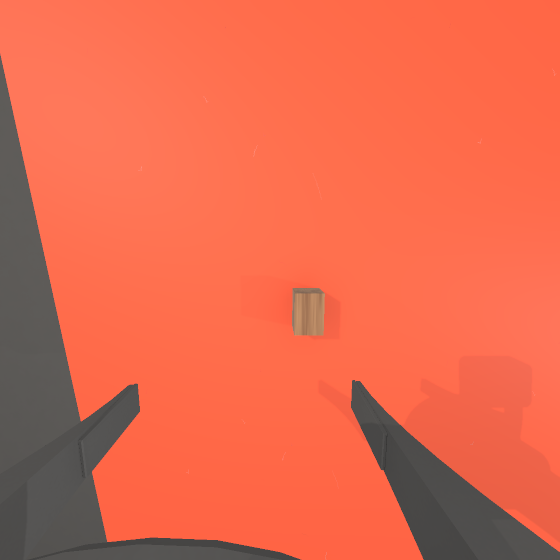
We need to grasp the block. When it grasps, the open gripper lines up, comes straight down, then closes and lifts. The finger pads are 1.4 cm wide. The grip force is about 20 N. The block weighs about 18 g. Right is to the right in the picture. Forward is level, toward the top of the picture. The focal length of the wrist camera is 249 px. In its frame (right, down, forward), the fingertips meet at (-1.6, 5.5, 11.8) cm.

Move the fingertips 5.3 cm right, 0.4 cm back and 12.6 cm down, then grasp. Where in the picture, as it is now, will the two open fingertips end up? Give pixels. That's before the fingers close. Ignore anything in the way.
(263, 321) and (364, 320)

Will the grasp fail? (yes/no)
no
